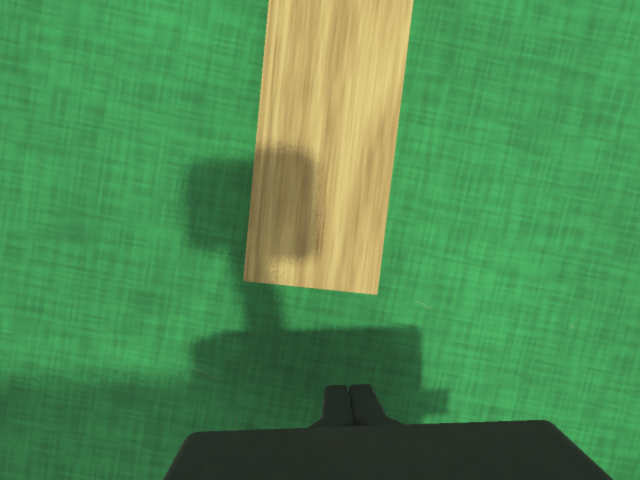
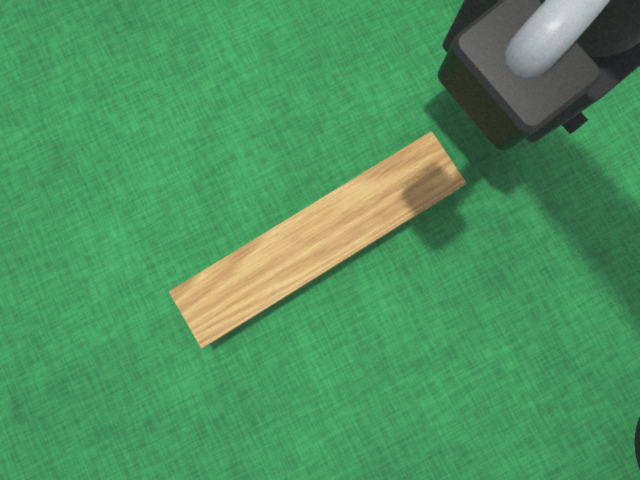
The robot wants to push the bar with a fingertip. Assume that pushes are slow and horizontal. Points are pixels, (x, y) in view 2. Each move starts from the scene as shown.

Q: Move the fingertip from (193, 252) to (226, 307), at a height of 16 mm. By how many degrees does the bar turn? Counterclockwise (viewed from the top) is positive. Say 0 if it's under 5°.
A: 17

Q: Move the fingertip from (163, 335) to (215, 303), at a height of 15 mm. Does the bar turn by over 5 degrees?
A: No.

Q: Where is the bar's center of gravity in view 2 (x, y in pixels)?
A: (319, 239)
